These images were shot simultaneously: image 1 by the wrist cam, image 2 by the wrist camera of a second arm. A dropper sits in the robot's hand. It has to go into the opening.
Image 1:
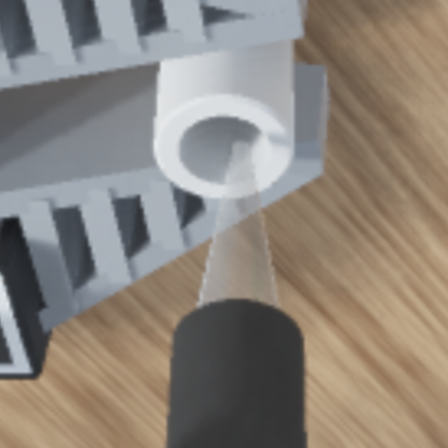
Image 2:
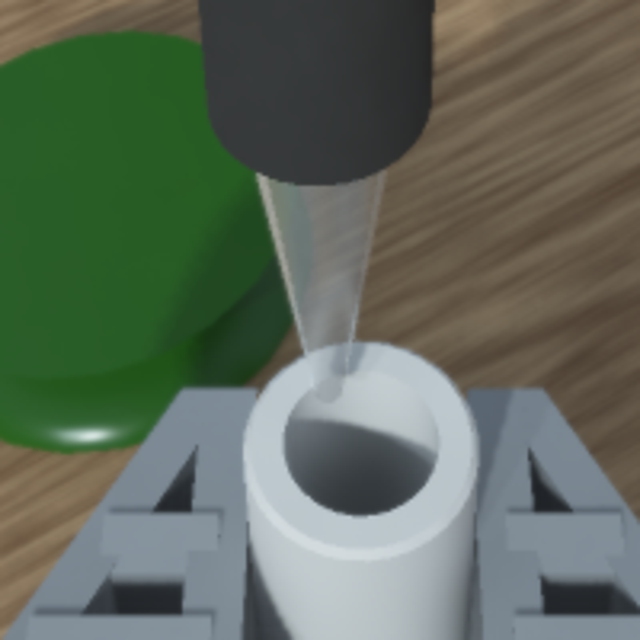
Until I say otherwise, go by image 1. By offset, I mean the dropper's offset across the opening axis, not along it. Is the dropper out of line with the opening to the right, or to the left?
right
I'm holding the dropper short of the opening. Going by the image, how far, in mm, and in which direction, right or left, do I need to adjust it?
1.6 mm, left
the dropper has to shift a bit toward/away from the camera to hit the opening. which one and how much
away, 2.1 mm
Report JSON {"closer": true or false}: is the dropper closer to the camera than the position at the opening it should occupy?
{"closer": true}
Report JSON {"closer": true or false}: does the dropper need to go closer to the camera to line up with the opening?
{"closer": false}
